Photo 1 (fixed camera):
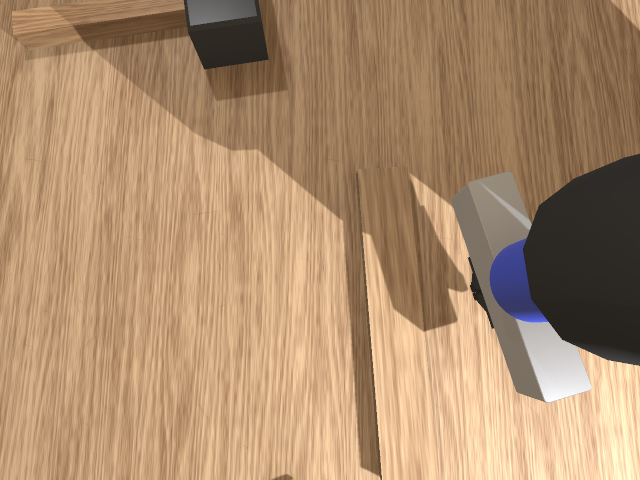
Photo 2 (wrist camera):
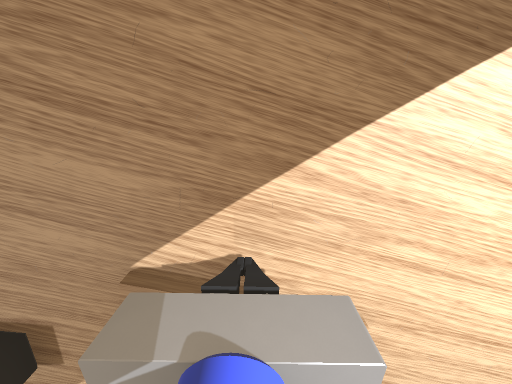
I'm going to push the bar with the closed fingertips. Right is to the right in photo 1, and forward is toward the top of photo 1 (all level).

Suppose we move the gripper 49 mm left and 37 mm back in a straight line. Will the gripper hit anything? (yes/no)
yes
